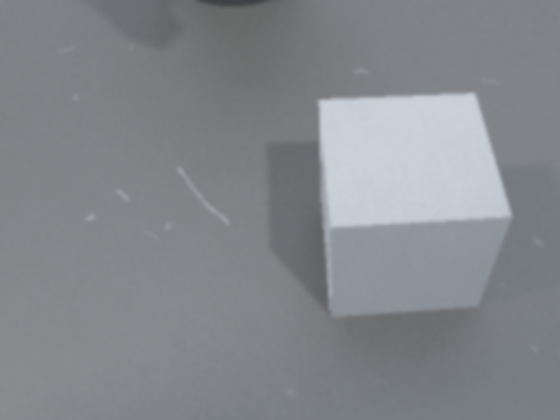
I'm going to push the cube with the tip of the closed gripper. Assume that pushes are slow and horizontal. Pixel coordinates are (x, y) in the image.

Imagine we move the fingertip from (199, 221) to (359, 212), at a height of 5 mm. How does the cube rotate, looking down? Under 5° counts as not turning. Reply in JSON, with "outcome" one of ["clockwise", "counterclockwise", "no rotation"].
{"outcome": "clockwise"}
